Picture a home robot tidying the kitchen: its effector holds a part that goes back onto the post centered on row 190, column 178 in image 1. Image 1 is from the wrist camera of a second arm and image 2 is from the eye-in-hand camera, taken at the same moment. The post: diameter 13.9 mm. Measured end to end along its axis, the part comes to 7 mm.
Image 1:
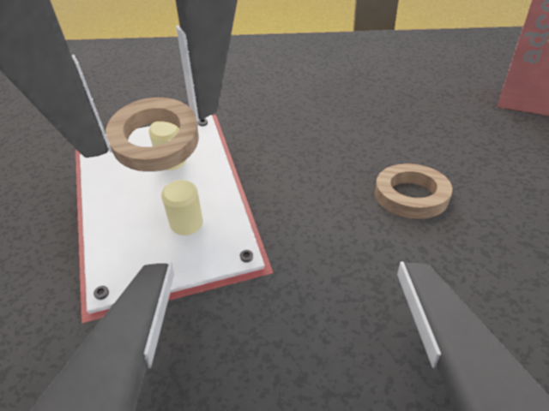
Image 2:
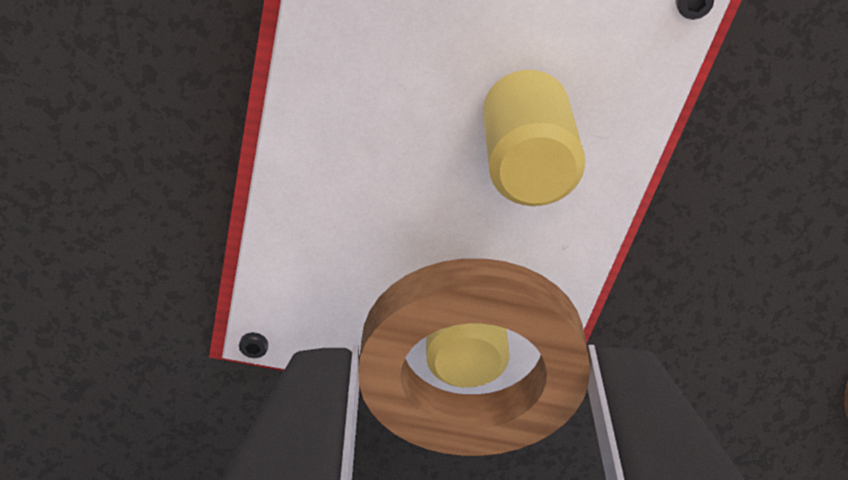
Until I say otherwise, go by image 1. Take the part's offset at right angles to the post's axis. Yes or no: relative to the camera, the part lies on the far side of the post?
Yes
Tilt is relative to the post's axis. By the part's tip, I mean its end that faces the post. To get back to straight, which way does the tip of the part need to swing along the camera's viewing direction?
Toward the camera
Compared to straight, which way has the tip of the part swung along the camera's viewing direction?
Away from the camera
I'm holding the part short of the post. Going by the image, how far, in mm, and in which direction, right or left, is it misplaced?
3.7 mm, left
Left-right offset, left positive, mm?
3.7 mm
